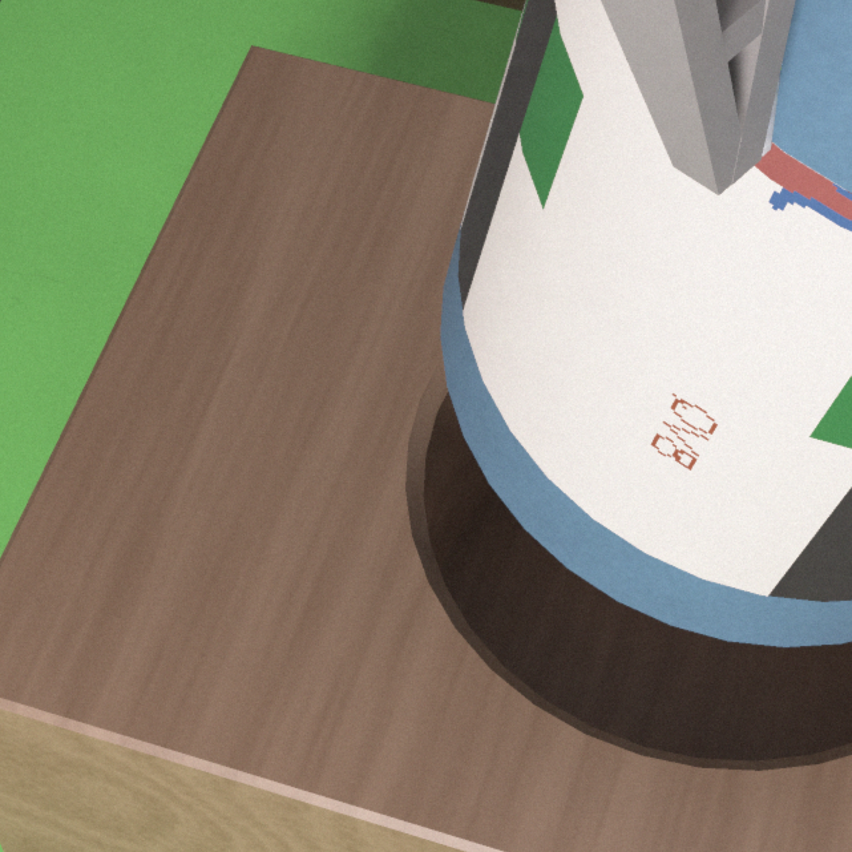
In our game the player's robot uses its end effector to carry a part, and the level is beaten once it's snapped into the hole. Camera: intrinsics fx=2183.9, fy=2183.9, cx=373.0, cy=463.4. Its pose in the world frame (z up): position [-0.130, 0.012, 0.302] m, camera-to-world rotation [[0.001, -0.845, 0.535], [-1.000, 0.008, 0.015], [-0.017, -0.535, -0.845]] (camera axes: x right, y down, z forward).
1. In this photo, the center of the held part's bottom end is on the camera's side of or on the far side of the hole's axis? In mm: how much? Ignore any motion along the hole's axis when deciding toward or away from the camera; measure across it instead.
far side, 2 mm
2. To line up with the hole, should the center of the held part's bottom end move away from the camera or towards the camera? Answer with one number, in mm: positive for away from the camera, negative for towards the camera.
-2
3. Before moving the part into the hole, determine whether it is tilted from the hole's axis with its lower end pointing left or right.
left
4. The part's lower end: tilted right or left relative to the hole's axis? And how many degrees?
left, 9°
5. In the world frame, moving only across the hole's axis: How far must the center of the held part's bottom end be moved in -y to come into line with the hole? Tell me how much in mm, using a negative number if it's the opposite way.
-1
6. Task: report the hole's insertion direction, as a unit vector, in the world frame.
[0.00, 0.00, -1.00]
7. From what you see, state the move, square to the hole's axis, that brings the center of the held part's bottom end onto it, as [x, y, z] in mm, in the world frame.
[-2.1, 0.5, 0.0]
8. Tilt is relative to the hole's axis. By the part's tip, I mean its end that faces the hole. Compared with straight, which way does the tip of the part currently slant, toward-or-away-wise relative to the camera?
Away from the camera
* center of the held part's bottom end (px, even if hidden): [749, 356]
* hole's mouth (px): [722, 479]
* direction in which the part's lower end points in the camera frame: [-0.12, 0.42, 0.90]
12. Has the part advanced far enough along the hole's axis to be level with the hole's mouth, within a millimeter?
no
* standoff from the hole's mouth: 21 mm
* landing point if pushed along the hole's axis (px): [725, 463]
